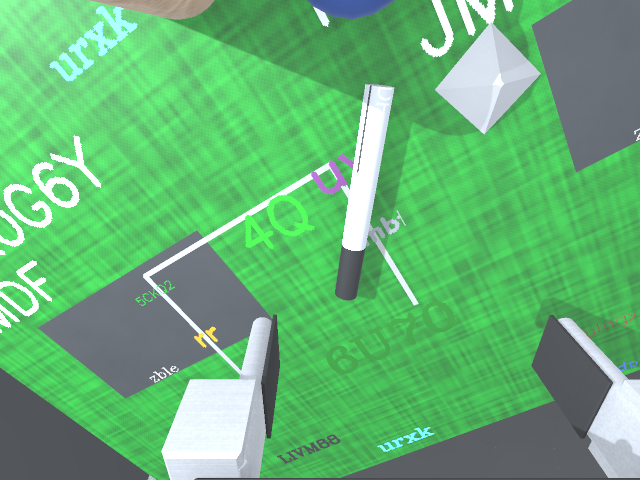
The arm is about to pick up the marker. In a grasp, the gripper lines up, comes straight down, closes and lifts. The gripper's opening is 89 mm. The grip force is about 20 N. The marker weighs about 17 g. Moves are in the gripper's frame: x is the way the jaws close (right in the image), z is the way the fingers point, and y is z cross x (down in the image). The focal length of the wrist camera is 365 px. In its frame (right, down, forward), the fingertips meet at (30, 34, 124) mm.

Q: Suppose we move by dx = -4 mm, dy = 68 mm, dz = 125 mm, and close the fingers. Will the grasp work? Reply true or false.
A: true

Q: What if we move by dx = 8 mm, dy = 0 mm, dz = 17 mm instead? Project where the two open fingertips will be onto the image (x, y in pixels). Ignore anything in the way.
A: (304, 310) and (536, 310)

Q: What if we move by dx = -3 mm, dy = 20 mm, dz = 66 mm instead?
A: (286, 282) and (455, 282)

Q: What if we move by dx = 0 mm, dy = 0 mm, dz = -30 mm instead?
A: (267, 420) and (600, 420)

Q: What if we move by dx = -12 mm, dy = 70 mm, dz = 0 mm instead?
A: (258, 465) and (465, 465)

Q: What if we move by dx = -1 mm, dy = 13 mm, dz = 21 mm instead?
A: (283, 328) and (501, 328)

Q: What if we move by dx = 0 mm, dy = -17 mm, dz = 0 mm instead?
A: (276, 300) and (554, 300)

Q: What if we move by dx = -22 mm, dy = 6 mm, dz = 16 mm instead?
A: (227, 325) and (456, 325)
